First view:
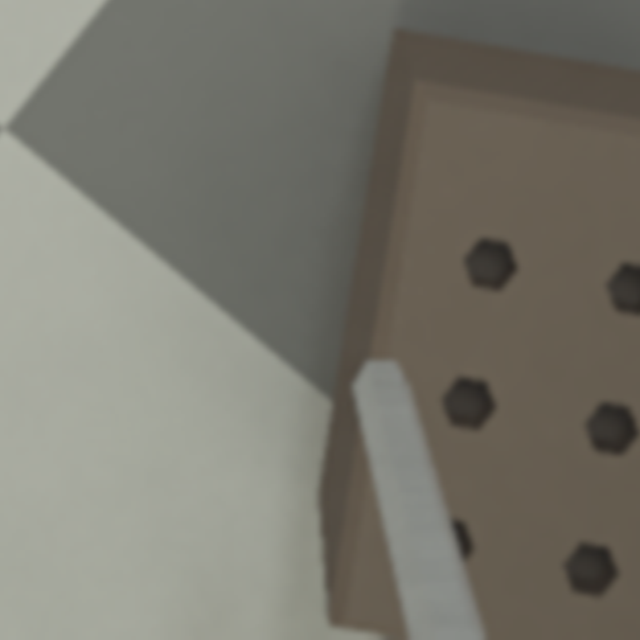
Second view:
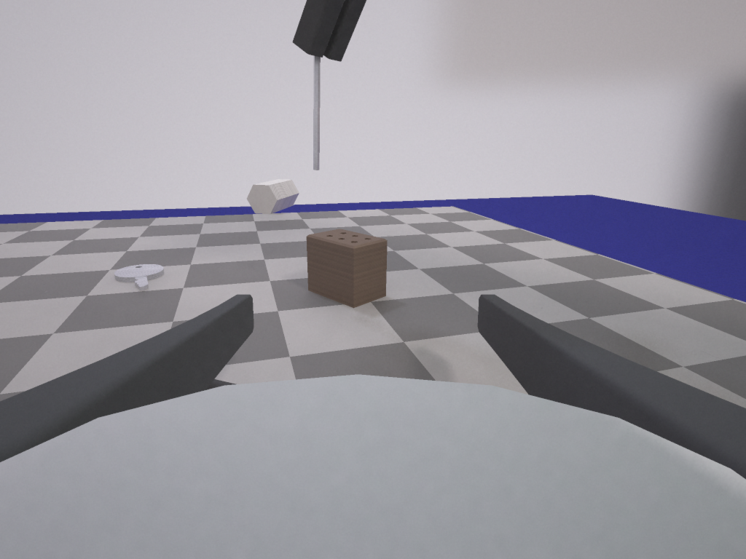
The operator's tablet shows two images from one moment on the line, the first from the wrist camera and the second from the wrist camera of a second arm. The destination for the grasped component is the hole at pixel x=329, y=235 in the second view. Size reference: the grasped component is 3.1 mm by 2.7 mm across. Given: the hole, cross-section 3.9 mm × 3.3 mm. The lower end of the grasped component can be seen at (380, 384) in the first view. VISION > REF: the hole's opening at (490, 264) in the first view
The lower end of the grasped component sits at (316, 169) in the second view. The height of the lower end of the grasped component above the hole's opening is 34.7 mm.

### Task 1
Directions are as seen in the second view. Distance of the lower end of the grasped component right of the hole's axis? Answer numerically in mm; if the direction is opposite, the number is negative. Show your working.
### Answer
Tip at (316, 169), hole at (329, 235)
Gap along the axis ≈ 34.7 mm
Pushed straight in, it lands at (318, 238)
Its miss has a component of 11.7 px left
Scale that way ≈ 1.92 px/mm
Offset = 11.7 / 1.92 = 6.1 mm
So: -6.1
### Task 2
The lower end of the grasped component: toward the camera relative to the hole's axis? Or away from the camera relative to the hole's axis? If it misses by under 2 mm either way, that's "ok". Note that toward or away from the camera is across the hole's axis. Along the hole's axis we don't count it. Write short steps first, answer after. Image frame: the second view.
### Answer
The second view: tip at (316, 169), hole at (329, 235)
The first view: tip at (380, 384), hole at (490, 264)
Let g be the gap along the axis, d the offset away from the second view's camera, and s the offset to the right in the second view
s ≈ -6.1 mm
In the second view it looks 32.4 mm out along the axis: 0.98 g + 0.22 d = 32.4
In the first view it looks -8.2 mm across the axis (right is positive): 0.95 d + 0.3 s = -8.2
Solving: g = 34.6 mm, d = -6.7 mm
So: toward
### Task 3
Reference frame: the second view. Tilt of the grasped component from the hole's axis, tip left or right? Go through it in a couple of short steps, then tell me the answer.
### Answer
Tip at (316, 169)
50 mm back along its center line: (317, 57)
If it were straight, that would be at (313, 57)
The difference has a component of 3.5 px right
At about 2.21 px/mm, that's 3.5 / 2.21 = 1.6 mm
Its tail end leans asin(1.6 / 50) = 2° that way, so its tip points left
So: left
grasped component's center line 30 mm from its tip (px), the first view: (428, 565)
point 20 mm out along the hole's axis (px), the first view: (518, 331)
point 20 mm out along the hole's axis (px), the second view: (329, 198)
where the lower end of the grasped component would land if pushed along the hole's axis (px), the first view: (358, 258)
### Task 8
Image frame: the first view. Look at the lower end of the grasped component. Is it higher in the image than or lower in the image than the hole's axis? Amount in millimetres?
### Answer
higher, 0.4 mm
